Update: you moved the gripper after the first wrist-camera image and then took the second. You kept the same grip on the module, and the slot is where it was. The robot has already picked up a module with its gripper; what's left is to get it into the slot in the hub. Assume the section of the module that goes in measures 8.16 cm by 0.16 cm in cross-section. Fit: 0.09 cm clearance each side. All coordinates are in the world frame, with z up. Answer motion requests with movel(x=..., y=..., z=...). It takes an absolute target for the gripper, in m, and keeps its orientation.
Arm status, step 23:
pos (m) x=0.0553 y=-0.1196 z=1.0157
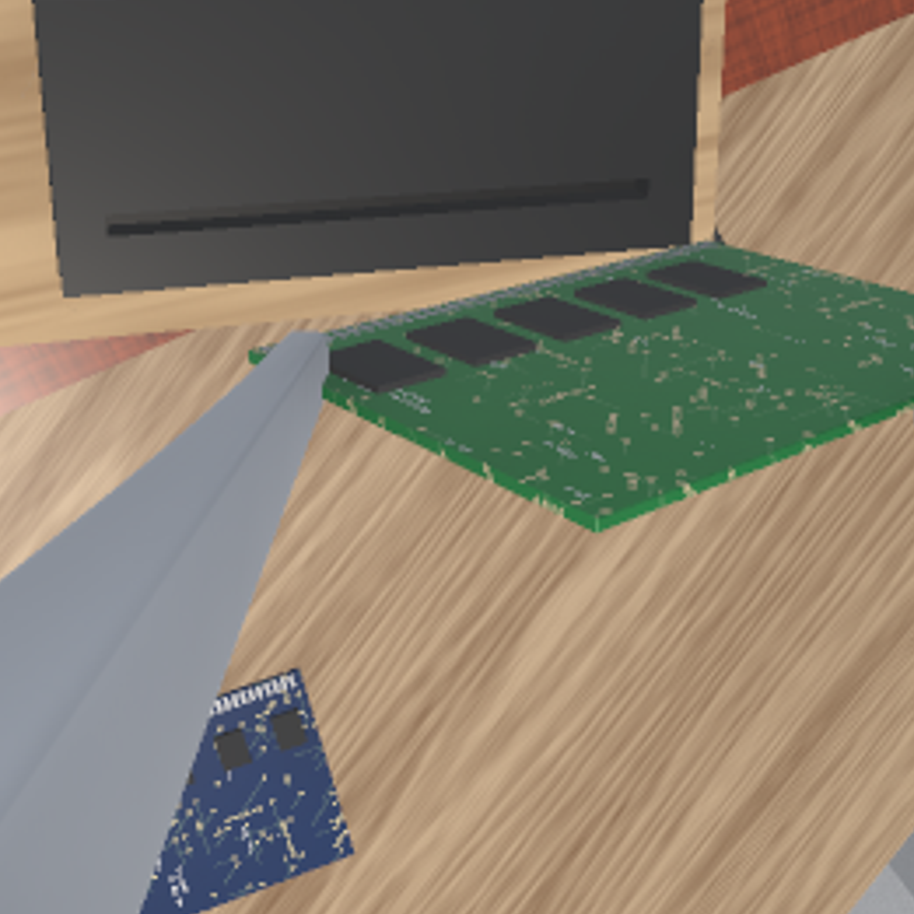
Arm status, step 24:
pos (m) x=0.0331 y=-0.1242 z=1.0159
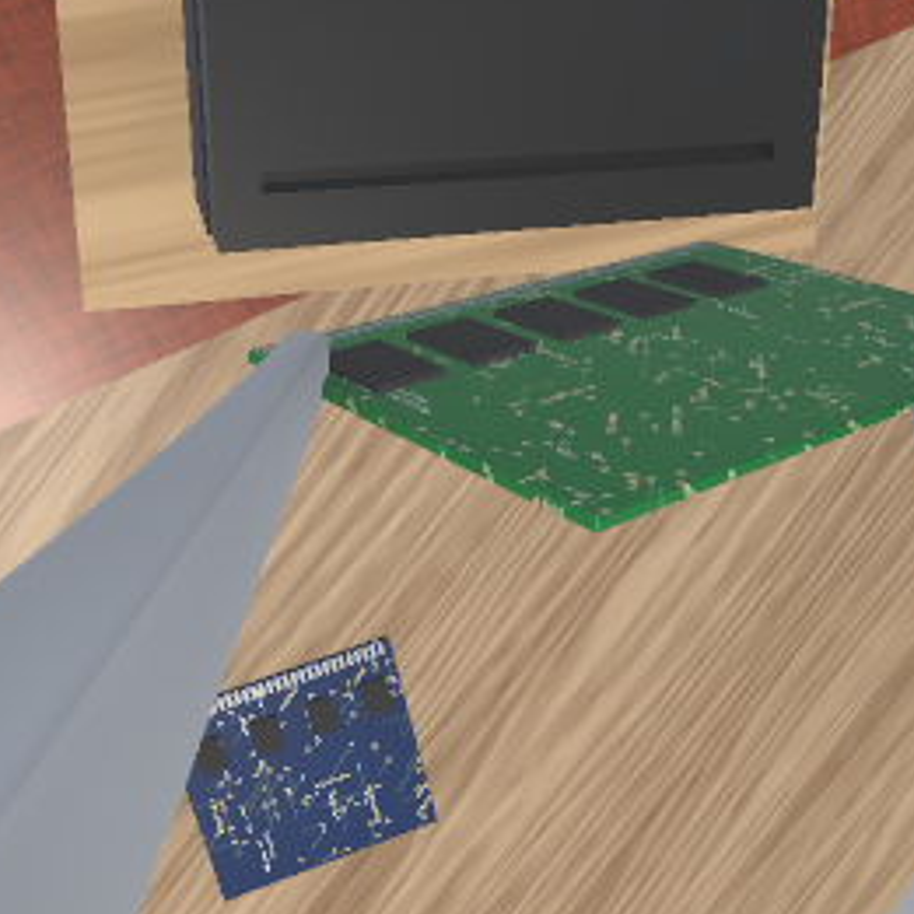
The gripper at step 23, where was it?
x=0.0553 y=-0.1196 z=1.0157
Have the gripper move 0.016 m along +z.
movel(x=0.0331, y=-0.1242, z=1.0319)
